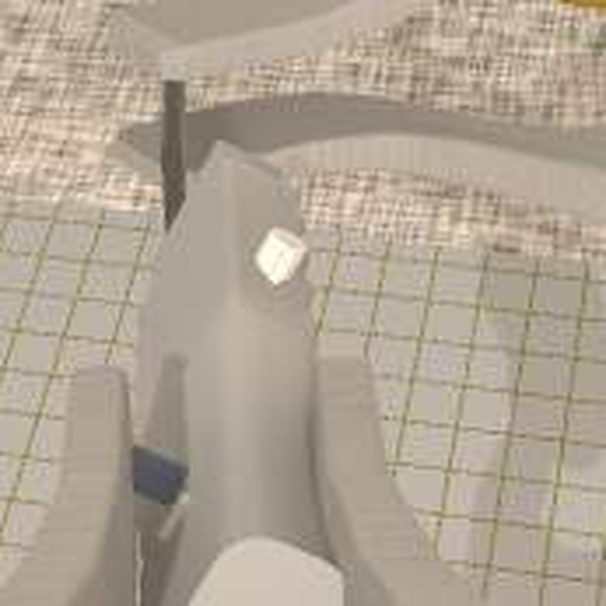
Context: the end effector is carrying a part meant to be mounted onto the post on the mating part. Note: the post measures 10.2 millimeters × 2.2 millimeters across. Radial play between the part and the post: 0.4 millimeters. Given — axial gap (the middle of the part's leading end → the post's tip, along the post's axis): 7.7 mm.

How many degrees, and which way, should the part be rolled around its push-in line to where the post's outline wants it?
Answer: 29.2° counterclockwise.

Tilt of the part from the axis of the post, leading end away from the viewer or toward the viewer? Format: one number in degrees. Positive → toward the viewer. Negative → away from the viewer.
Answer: 0.3

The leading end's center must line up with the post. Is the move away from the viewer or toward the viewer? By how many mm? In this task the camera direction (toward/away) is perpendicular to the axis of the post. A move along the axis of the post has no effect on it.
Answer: Away, 0.2 mm

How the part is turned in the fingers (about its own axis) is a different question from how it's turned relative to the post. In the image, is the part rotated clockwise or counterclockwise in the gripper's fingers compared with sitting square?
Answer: clockwise

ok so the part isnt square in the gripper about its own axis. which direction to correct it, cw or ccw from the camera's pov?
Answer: ccw

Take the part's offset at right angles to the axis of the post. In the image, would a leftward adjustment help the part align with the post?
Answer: Yes
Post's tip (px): (173, 189)
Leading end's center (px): (215, 217)
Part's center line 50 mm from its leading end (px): (225, 475)
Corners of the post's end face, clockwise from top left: (160, 143), (182, 143), (186, 233), (165, 234)
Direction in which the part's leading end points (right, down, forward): [0.00, -0.51, 0.86]
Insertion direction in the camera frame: [0.00, -0.51, 0.86]
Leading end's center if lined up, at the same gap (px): (173, 219)
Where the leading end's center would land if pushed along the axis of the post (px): (214, 187)
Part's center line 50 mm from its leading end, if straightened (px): (225, 473)
